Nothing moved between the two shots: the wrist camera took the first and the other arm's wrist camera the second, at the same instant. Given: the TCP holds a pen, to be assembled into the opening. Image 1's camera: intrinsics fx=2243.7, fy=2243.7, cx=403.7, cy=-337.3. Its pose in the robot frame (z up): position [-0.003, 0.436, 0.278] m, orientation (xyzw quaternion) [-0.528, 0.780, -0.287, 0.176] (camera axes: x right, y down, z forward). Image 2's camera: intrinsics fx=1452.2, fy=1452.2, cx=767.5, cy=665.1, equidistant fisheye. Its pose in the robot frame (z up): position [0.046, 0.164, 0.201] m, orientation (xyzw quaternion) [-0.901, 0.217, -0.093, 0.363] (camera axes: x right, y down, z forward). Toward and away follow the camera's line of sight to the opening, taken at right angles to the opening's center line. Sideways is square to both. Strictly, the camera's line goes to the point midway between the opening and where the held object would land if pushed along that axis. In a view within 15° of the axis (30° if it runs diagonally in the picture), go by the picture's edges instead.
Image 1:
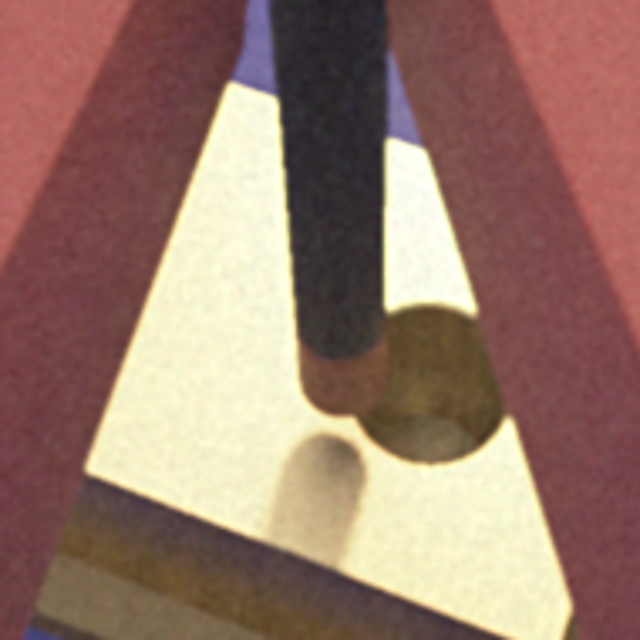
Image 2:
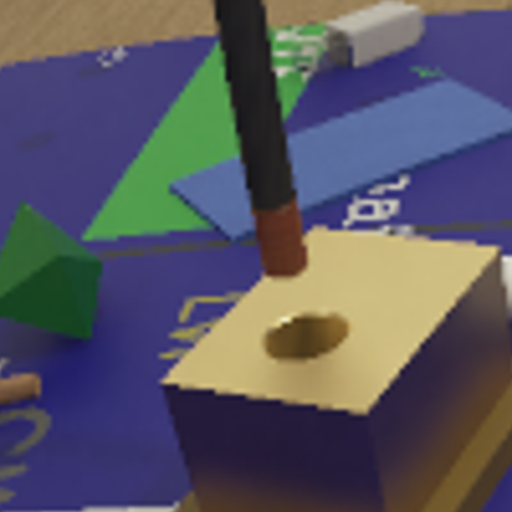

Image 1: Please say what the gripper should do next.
Shift the pen 8.4 mm to the right and 3.9 mm away from the viewer. Then guide it straight in.
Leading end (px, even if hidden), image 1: (342, 378)
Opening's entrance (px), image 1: (429, 381)
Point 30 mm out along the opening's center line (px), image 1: (442, 250)
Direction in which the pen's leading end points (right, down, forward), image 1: [-0.01, 0.63, 0.77]
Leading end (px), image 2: (287, 271)
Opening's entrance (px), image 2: (305, 335)
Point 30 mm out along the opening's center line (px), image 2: (276, 190)
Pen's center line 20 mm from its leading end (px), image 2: (268, 174)
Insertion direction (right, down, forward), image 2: [-0.01, 0.69, 0.72]
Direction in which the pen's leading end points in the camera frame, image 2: [-0.01, 0.71, 0.70]
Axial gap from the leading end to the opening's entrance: 8.9 mm
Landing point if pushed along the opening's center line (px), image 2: (295, 311)
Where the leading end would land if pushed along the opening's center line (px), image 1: (341, 414)
